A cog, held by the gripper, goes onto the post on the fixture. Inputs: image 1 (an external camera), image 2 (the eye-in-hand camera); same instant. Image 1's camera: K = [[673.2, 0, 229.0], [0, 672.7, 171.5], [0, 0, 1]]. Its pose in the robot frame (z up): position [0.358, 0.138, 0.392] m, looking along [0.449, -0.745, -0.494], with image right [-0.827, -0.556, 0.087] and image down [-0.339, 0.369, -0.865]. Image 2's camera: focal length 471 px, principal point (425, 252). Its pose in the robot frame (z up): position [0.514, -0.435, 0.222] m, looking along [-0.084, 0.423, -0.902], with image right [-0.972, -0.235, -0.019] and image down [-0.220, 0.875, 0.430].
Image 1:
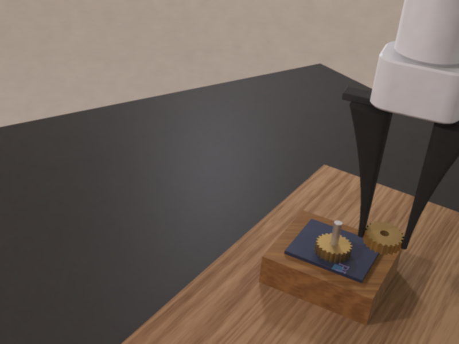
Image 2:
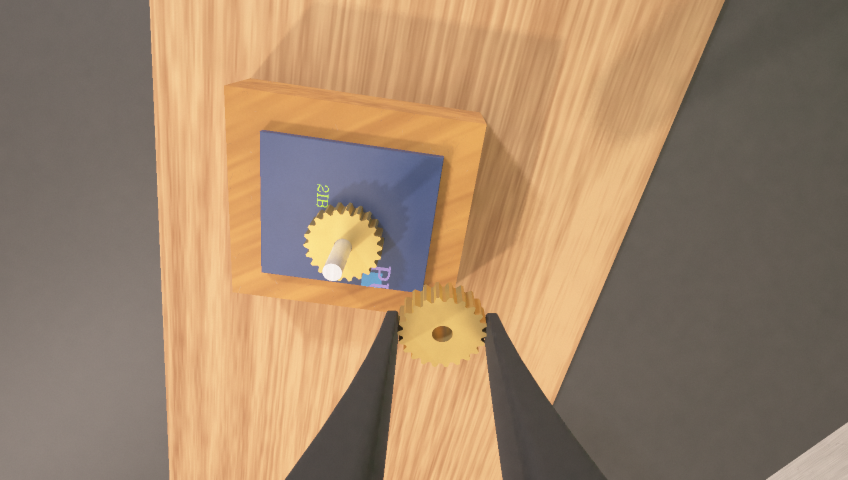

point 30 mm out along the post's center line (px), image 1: (344, 194)
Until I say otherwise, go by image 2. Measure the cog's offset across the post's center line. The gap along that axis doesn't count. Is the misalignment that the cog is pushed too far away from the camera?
Yes
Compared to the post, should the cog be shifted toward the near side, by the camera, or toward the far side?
Toward the near side, 9.1 mm.
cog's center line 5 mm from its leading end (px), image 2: (441, 325)
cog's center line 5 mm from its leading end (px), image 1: (383, 237)
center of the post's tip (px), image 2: (332, 272)
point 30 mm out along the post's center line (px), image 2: (313, 316)
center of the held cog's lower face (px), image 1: (382, 242)
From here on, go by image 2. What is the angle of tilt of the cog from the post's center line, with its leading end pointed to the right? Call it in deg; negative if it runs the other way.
-2
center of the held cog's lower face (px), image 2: (441, 317)
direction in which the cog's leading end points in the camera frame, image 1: [-0.08, 0.82, 0.57]
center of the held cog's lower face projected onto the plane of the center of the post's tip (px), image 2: (441, 312)
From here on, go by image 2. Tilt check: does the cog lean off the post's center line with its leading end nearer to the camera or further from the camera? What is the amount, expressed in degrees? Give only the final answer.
nearer, 5 degrees
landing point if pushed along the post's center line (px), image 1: (381, 245)
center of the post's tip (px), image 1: (338, 222)
